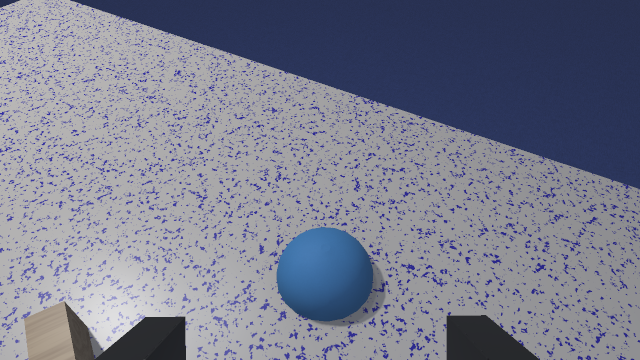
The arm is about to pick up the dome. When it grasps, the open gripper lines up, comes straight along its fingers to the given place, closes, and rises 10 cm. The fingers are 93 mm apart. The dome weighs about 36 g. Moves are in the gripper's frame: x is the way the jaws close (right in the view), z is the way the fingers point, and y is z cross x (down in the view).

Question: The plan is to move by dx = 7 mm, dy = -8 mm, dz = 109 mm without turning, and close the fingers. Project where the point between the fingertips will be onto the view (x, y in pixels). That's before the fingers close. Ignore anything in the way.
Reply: [327, 260]

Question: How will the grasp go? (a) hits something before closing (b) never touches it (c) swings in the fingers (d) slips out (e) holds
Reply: e
